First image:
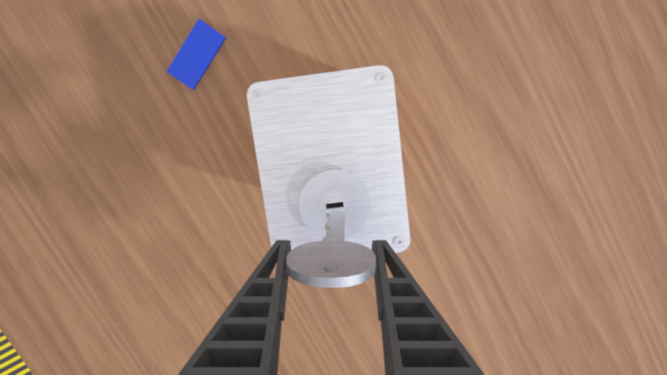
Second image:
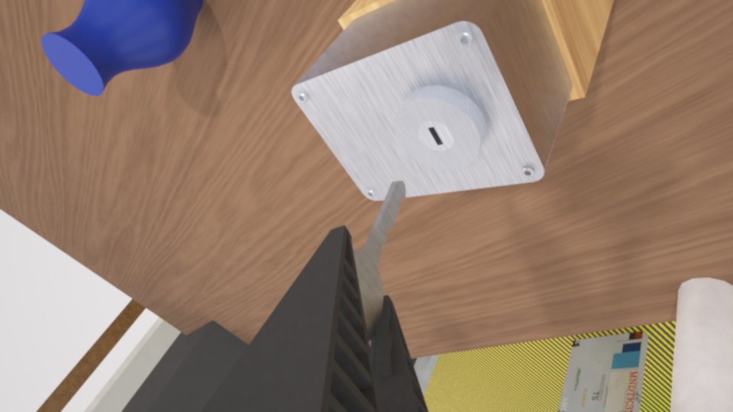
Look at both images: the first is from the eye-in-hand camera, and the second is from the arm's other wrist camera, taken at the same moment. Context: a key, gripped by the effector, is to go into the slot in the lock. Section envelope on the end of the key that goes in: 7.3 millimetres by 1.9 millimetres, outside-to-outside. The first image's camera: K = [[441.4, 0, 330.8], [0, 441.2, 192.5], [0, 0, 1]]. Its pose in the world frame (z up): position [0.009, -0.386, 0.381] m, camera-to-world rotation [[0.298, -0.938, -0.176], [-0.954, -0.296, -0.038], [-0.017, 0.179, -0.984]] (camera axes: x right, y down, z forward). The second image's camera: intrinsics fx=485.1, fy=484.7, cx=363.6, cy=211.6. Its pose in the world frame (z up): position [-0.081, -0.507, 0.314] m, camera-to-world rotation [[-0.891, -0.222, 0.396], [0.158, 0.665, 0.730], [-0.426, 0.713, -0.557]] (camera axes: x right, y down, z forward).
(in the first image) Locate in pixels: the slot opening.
(334, 205)
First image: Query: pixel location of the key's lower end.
(335, 212)
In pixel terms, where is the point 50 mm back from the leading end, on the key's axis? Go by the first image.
(330, 269)
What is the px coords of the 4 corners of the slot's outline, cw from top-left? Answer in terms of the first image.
(325, 203), (343, 201), (343, 206), (326, 209)
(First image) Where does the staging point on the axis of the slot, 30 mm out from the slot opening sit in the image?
(333, 221)
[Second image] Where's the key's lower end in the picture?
(401, 183)
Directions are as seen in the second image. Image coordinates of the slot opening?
(435, 136)
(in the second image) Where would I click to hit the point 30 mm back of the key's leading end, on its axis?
(371, 255)
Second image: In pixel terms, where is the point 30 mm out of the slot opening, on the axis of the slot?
(403, 195)
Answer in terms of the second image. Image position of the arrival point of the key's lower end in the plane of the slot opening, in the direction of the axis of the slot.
(428, 135)
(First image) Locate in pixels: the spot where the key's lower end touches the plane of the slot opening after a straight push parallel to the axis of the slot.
(336, 199)
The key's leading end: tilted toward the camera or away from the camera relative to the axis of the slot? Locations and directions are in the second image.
away
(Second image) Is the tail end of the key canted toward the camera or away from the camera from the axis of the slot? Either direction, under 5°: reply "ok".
ok
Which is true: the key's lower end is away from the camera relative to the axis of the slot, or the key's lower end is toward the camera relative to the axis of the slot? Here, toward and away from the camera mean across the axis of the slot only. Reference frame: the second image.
away
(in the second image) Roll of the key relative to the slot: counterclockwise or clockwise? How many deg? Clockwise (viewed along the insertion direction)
clockwise, 7°
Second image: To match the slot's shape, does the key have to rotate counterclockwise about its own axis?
yes
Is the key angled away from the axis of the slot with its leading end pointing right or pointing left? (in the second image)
left
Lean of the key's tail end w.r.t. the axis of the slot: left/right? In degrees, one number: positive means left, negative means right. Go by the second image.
-5
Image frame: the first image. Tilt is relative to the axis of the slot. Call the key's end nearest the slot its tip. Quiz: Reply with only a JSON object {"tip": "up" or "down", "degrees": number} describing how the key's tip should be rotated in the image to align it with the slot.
{"tip": "down", "degrees": 6}
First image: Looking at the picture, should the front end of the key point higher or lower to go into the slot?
lower
